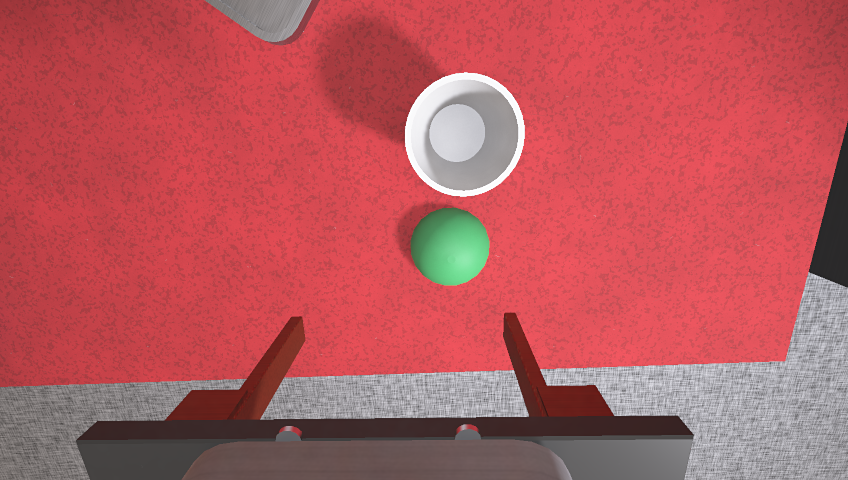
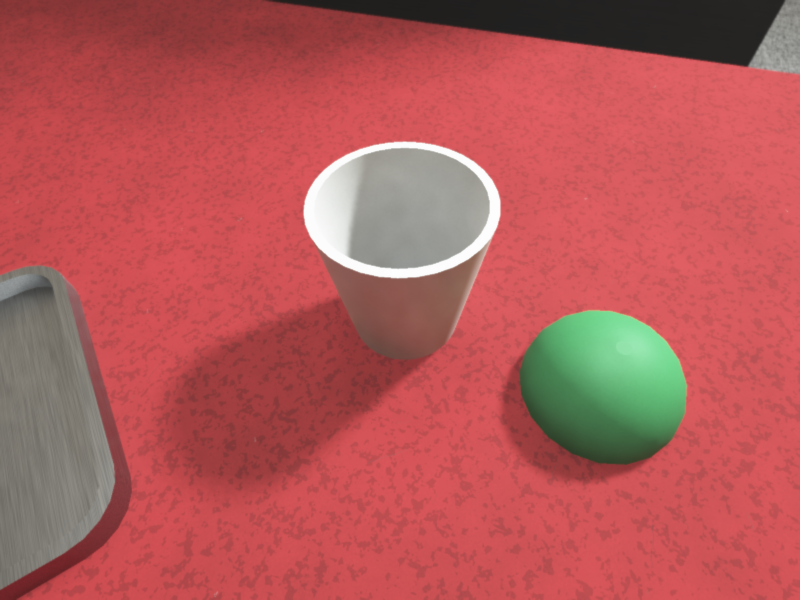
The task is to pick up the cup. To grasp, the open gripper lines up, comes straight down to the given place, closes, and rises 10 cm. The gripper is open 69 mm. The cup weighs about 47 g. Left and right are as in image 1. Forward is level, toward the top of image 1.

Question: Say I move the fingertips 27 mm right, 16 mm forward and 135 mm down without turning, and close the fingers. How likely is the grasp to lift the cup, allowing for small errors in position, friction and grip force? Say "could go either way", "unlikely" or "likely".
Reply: unlikely

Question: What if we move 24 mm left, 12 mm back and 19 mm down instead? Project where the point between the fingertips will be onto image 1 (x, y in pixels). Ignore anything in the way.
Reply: (346, 329)

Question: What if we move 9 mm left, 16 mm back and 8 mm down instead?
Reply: (382, 353)

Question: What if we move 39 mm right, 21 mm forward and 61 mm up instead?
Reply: (594, 397)

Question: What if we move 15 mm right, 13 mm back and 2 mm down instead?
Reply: (445, 357)

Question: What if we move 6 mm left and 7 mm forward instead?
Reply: (384, 308)

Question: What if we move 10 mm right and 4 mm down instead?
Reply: (433, 320)

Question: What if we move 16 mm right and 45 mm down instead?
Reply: (444, 276)

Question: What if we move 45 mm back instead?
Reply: (405, 432)
